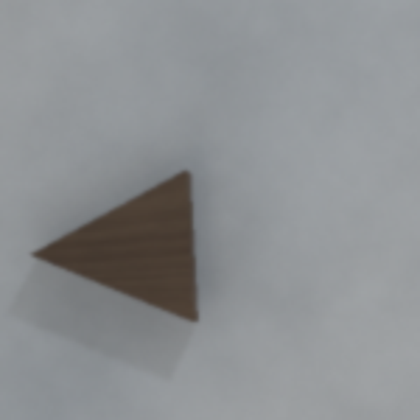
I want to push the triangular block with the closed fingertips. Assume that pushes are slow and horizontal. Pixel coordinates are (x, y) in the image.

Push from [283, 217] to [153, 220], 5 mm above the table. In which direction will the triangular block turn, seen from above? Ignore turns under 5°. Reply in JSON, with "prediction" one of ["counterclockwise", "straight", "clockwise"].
{"prediction": "counterclockwise"}

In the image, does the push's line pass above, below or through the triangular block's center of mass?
Above it

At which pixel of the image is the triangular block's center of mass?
[139, 249]
